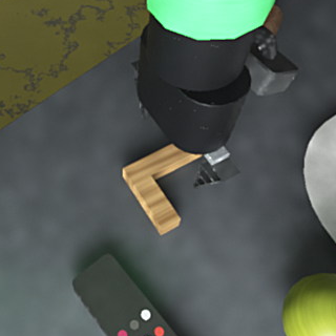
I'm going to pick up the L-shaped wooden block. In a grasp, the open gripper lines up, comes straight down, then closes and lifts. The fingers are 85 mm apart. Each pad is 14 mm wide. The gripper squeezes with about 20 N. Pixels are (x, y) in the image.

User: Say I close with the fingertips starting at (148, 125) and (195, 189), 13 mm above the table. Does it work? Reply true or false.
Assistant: true
